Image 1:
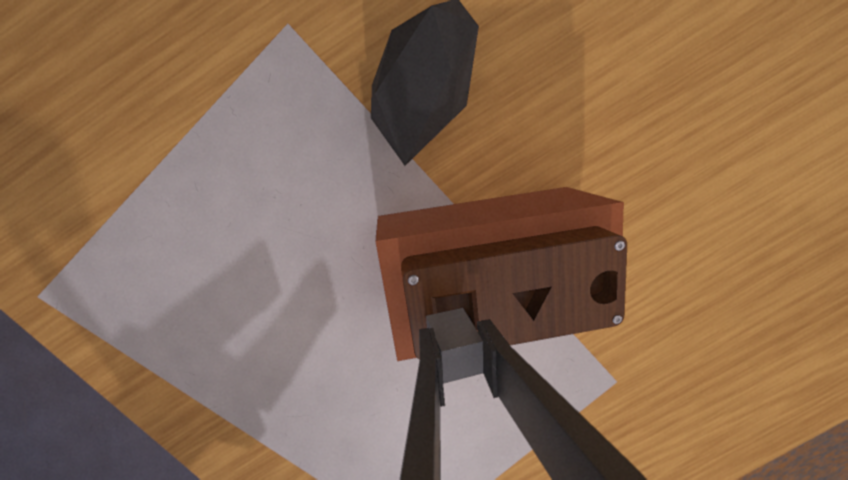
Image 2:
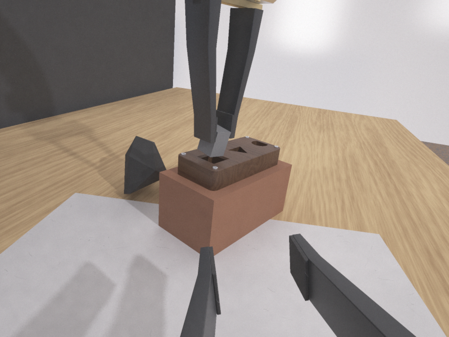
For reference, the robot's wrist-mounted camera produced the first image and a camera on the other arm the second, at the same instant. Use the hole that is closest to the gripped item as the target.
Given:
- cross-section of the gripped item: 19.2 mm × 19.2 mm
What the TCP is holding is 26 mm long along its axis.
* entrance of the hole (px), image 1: (456, 313)
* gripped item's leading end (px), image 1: (445, 327)
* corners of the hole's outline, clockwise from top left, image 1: (435, 300), (472, 293), (475, 327), (439, 333)
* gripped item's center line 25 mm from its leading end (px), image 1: (462, 361)
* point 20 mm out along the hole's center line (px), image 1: (464, 333)
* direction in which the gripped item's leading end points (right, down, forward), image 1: [-0.25, -0.40, 0.88]
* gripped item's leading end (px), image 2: (210, 152)
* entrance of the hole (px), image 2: (213, 157)
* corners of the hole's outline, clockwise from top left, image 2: (199, 156), (212, 152), (226, 158), (213, 162)
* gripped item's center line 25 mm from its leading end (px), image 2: (217, 129)
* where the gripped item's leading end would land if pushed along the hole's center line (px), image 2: (209, 159)
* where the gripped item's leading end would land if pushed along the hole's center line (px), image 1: (442, 319)

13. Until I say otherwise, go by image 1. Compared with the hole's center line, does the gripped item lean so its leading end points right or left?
left

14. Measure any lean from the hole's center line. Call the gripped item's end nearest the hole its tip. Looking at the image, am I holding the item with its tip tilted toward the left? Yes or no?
Yes

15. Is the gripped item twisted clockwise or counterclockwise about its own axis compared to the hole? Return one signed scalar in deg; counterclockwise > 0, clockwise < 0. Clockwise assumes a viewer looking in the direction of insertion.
-2

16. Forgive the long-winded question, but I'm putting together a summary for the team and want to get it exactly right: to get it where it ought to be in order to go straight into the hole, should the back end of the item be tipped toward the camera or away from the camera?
Toward

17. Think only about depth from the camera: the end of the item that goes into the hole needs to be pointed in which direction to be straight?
Away from the camera

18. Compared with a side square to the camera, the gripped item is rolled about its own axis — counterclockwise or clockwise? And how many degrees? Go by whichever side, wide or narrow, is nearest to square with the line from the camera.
clockwise, 18°

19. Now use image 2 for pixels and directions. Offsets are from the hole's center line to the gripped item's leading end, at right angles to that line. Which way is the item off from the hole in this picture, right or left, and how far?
Left, 3.5 mm

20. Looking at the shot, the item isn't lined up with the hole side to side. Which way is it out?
Left
